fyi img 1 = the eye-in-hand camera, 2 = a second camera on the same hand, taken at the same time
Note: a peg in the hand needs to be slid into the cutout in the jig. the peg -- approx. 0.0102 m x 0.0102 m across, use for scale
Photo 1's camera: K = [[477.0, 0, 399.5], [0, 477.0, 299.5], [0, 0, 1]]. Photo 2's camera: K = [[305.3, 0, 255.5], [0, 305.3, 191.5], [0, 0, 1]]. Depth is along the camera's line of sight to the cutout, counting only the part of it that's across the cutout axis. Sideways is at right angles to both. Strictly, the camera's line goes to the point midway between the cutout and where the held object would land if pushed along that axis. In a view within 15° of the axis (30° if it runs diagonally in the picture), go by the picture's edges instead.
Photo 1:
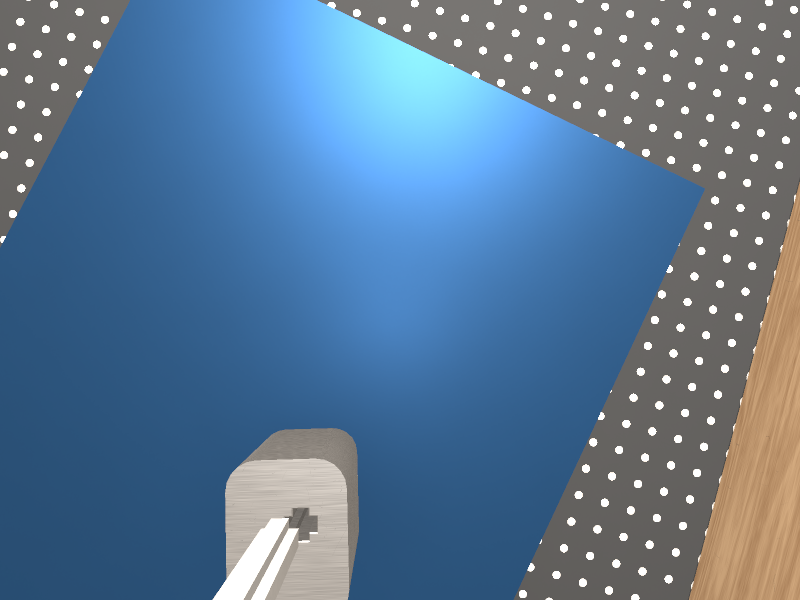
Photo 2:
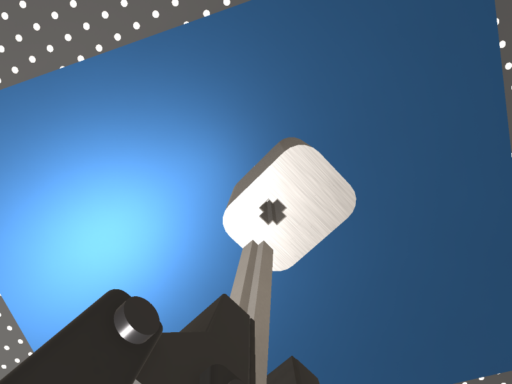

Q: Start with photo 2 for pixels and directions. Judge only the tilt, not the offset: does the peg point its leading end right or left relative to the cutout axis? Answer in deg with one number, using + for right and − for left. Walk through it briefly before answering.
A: Leading end at [257, 253]
20 mm back along its center line: [252, 286]
If it were straight, that would be at [257, 284]
The difference has a component of 4.2 px left
At about 3.48 px/mm, that's 4.2 / 3.48 = 1.2 mm
Its back end leans asin(1.2 / 20) = 3° that way, so its leading end points right
Final answer: 3

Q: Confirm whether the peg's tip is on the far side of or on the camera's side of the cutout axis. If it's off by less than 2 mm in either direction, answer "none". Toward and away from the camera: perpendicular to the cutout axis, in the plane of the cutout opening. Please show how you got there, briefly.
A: Photo 2: leading end at [257, 253], cutout at [272, 212]
Photo 1: leading end at [279, 537], cutout at [300, 525]
Let g be the gap along the axis, d the offset away from photo 2's camera, and s the offset to the right in photo 2
s ≈ -6.4 mm
In photo 2 it looks 13.9 mm out along the axis: 0.31 g + 0.95 d + 0.07 s = 13.9
In photo 1 it looks 4.9 mm out along the axis: 0.42 g - 0.26 d + 0.87 s = 4.9
Solving: g = 28.5 mm, d = 5.8 mm
Final answer: far side

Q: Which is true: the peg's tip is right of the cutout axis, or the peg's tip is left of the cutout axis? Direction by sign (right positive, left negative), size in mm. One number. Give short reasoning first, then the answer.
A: Leading end at [257, 253], cutout at [272, 212]
Gap along the axis ≈ 28.3 mm
Pushed straight in, it lands at [258, 225]
Its miss has a component of 14.7 px left
Scale that way ≈ 2.29 px/mm
Offset = 14.7 / 2.29 = 6.4 mm
Final answer: -6.4

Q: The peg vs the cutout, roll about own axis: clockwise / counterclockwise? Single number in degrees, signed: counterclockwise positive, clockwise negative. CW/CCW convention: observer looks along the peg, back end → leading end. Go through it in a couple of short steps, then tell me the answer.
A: Across its leading end, its midline runs from [247, 243] to [267, 263]
Matched to the cutout, that would run from [247, 244] to [268, 263]
So it's rolled about 2° clockwise
Final answer: -2

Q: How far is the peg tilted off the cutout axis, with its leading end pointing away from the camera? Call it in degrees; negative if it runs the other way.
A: -1

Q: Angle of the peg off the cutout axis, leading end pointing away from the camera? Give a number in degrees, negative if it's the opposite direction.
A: -1

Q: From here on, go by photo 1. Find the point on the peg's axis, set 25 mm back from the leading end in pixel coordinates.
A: [254, 582]

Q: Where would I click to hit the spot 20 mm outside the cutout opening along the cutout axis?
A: [287, 555]

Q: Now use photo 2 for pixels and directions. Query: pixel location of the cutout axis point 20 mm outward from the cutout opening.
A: [274, 228]

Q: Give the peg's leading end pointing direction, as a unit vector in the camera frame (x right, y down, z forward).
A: [0.08, -0.27, 0.96]

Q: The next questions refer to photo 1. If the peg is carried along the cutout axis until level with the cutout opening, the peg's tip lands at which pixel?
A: [300, 498]
